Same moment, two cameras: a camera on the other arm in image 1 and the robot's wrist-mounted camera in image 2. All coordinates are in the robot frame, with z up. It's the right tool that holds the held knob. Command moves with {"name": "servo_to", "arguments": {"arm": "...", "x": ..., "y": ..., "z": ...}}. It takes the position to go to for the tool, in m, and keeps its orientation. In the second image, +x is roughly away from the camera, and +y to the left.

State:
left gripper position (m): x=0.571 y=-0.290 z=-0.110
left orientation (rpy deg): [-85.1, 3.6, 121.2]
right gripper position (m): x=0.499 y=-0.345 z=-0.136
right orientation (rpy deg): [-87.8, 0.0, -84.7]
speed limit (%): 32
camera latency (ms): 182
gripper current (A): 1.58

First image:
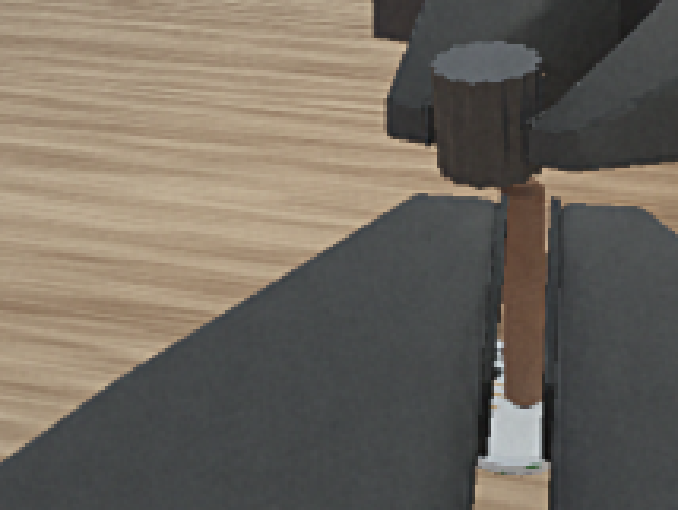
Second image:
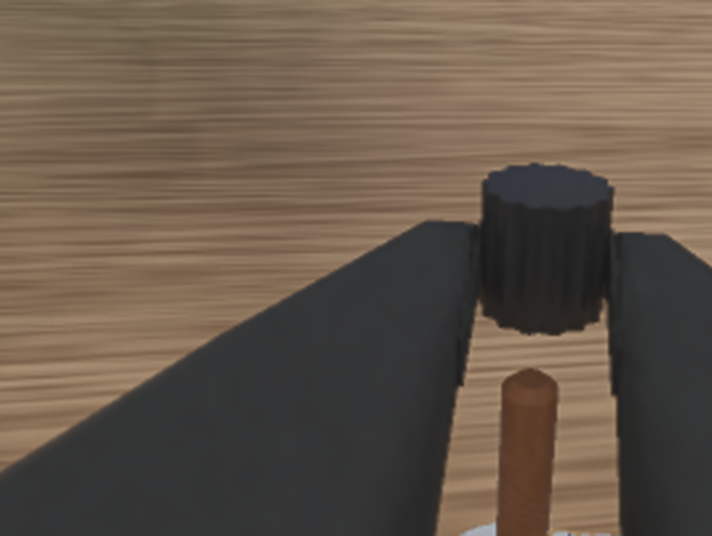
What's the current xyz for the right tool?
x=0.499 y=-0.345 z=-0.136

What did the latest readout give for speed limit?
32%

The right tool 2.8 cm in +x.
{"name": "servo_to", "arguments": {"arm": "right", "x": 0.527, "y": -0.345, "z": -0.136}}
